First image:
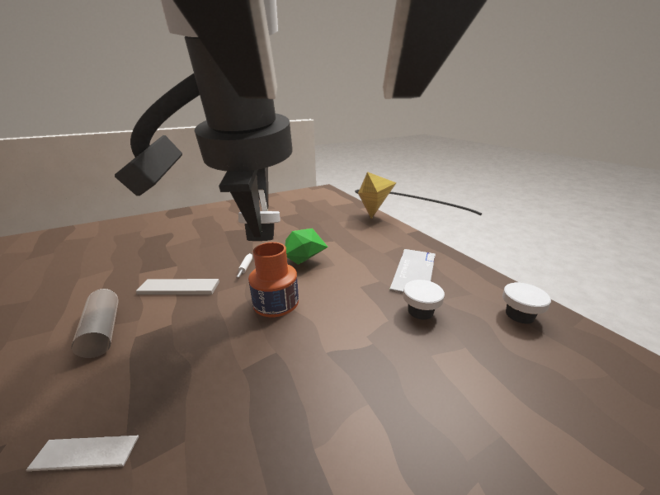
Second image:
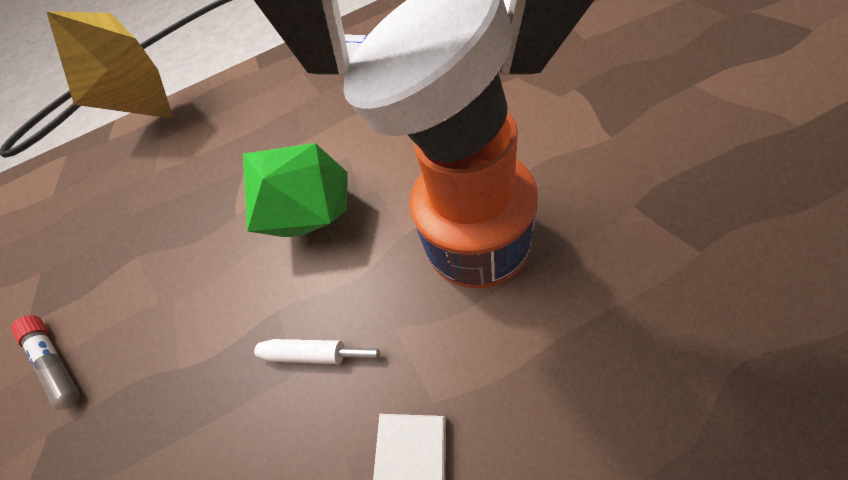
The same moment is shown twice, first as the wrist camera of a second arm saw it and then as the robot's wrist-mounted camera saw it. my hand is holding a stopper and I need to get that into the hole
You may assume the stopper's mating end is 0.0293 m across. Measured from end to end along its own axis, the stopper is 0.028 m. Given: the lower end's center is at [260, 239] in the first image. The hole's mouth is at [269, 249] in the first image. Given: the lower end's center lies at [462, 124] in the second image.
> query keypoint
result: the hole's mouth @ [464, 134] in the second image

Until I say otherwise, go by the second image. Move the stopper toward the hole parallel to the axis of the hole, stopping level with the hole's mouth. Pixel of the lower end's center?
[465, 152]

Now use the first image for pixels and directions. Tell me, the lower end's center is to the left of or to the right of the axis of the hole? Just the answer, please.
Left

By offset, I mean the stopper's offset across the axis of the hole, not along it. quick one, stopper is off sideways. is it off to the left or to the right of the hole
to the left

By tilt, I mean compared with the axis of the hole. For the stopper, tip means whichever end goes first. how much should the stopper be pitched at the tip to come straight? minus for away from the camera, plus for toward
-18°

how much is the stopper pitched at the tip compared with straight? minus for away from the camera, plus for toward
+18°

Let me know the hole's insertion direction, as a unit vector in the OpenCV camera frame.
[0.02, 0.89, 0.46]

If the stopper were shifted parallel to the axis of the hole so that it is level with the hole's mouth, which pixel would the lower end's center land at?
[261, 249]

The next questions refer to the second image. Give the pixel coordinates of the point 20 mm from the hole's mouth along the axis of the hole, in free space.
[458, 79]

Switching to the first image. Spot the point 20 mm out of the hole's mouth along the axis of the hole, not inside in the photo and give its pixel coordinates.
[267, 231]

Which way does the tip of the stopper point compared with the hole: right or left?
Left

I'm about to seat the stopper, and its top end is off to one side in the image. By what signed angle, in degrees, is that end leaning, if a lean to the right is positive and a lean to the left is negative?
5°

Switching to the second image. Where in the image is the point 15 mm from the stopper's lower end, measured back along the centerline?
[437, 82]

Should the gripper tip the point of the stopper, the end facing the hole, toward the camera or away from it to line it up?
Away from it
